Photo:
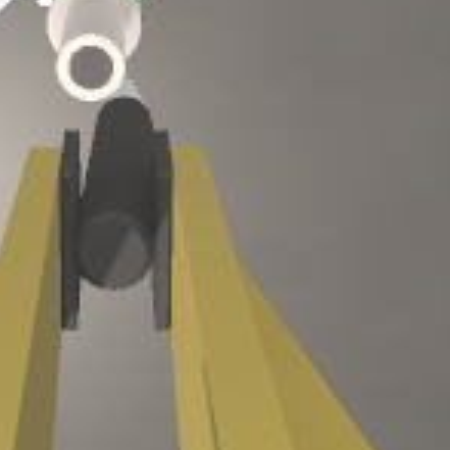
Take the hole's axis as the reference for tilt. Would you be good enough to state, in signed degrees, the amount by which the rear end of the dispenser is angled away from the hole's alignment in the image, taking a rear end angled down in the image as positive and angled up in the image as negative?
-5°
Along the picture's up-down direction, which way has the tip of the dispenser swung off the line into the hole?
Downward
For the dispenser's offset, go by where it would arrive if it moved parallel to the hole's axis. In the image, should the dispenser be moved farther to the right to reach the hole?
No
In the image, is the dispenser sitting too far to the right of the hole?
Yes
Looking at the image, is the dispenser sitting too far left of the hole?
No
